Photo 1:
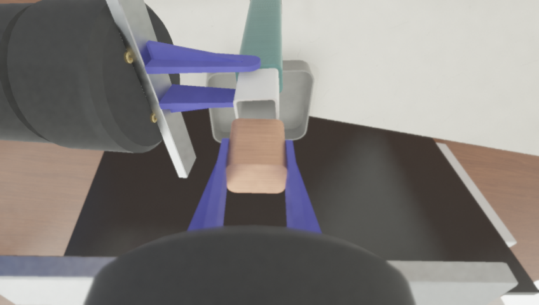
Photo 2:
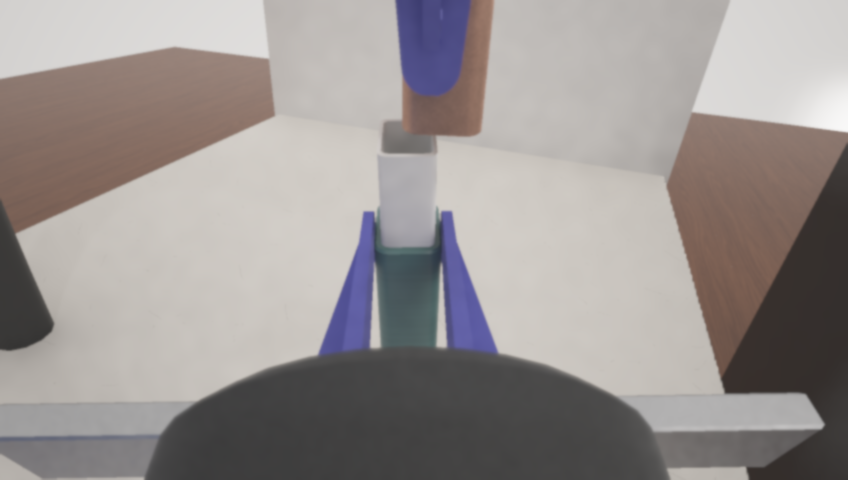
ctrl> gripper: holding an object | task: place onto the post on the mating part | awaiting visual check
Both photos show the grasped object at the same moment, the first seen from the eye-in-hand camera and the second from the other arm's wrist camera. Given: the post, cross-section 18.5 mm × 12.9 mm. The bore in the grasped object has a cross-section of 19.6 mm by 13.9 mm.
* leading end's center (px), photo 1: (257,133)
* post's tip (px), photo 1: (256,111)
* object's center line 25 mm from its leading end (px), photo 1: (256,177)
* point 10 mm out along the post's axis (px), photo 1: (255,126)
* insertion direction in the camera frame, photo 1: [0.03, -0.69, 0.72]
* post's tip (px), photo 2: (407,136)
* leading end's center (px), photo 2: (443,115)
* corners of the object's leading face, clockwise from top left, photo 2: (411,96), (479,99), (481,138), (400,134)
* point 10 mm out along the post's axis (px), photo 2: (407,92)
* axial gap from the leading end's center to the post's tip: 4.9 mm
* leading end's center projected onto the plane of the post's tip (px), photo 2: (442,136)
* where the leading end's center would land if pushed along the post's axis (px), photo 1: (258,125)
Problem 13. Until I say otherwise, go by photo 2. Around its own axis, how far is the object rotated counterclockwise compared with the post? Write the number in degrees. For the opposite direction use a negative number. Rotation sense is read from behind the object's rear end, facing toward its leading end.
-6.3
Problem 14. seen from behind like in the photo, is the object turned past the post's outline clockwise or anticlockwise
clockwise
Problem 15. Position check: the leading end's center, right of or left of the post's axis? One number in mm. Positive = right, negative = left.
+7.8
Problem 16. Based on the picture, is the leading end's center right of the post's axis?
yes
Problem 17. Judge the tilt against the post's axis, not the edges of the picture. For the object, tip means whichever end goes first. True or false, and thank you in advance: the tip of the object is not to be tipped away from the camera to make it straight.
False
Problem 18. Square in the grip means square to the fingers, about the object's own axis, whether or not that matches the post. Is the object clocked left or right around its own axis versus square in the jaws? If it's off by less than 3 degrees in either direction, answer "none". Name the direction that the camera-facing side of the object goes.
none
